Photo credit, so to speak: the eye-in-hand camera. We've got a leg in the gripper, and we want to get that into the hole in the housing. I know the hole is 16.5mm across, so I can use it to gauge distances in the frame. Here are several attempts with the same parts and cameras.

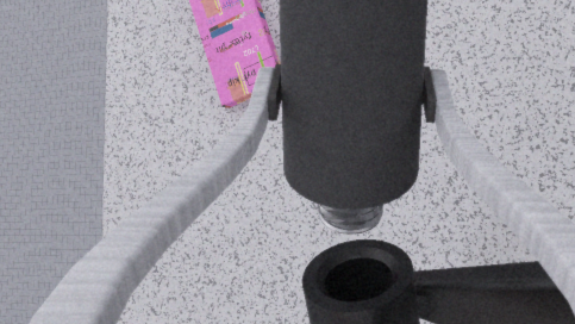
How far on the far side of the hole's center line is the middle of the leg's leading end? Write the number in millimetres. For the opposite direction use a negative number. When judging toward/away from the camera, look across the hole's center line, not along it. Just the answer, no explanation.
6.2
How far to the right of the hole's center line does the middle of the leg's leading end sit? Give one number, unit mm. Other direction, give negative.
0.6
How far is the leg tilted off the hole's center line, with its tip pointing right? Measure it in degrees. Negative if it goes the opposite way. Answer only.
-8
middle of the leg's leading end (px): (350, 213)
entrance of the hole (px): (357, 272)
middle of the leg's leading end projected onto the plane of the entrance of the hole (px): (357, 256)

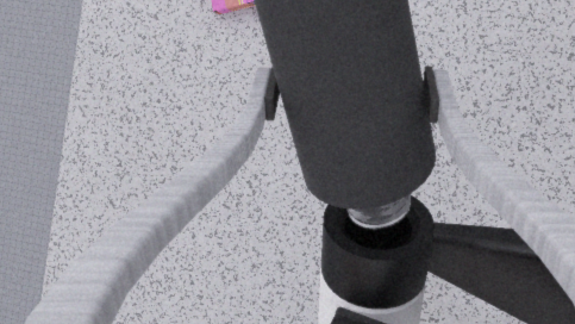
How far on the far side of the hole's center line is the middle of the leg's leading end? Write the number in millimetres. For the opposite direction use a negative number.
2.5
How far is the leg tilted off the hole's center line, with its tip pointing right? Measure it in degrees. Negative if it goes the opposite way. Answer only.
14
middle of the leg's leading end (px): (379, 207)
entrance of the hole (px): (378, 220)
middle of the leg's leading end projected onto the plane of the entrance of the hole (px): (378, 213)

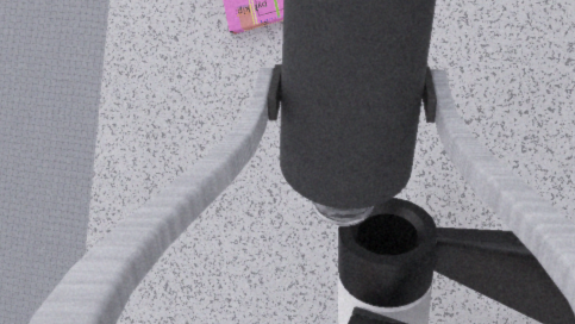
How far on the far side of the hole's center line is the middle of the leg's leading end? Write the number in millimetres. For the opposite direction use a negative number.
-9.4
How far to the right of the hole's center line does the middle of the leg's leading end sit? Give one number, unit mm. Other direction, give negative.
-11.9
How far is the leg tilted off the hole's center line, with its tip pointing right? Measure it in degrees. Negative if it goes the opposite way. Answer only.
-3
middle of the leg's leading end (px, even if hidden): (342, 203)
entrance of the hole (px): (387, 228)
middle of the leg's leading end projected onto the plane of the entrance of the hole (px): (342, 251)

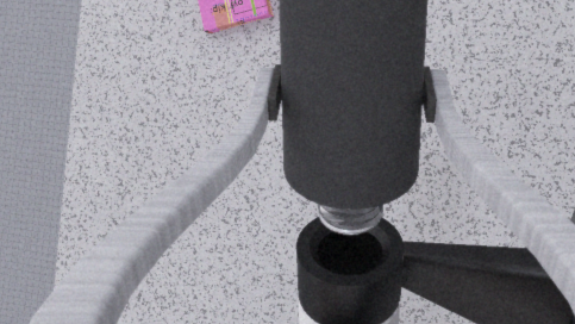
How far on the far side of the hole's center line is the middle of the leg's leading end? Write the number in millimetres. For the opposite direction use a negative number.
0.0
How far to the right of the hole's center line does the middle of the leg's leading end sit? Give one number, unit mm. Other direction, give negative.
0.0
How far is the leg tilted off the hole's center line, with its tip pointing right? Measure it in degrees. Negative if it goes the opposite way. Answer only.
0
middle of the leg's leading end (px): (350, 213)
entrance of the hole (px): (350, 245)
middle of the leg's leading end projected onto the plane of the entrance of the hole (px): (350, 245)

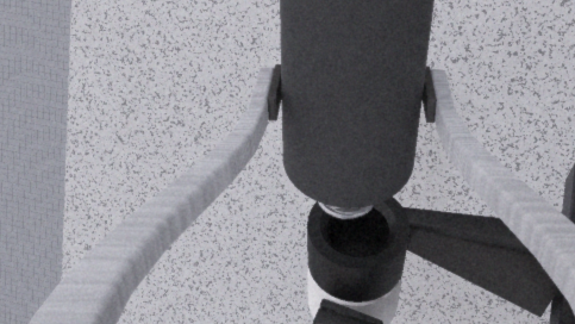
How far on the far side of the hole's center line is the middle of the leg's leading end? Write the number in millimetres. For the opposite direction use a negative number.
0.4
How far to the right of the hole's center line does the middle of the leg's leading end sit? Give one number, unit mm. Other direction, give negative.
-3.5
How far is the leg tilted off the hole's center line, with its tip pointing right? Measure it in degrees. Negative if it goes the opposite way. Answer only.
0
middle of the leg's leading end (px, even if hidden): (346, 195)
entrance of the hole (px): (358, 224)
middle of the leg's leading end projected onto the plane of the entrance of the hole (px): (345, 222)

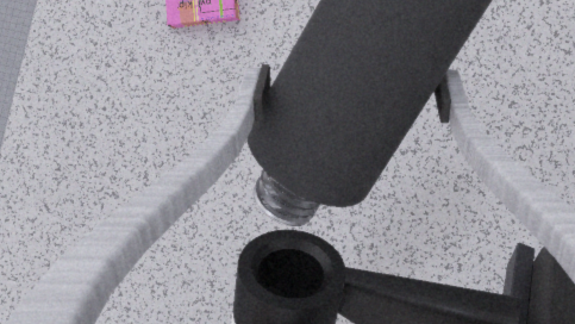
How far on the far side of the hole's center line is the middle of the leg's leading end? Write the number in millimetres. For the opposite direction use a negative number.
1.5
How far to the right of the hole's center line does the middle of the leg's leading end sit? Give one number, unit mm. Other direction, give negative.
-4.7
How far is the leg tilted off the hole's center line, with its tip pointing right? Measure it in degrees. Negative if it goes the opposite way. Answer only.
-19
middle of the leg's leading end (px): (282, 203)
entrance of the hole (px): (292, 266)
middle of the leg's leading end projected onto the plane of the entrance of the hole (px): (274, 259)
